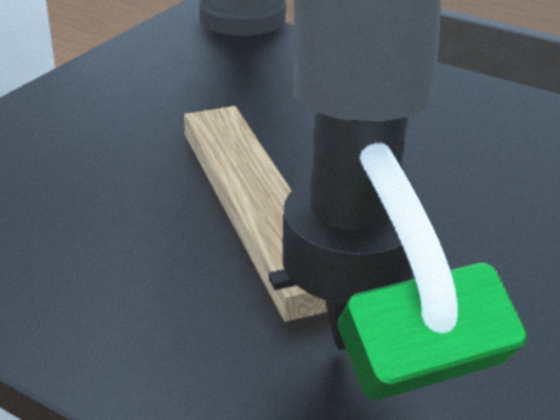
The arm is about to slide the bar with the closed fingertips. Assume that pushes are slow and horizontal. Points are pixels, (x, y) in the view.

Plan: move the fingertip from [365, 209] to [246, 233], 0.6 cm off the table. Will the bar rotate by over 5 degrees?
Yes.
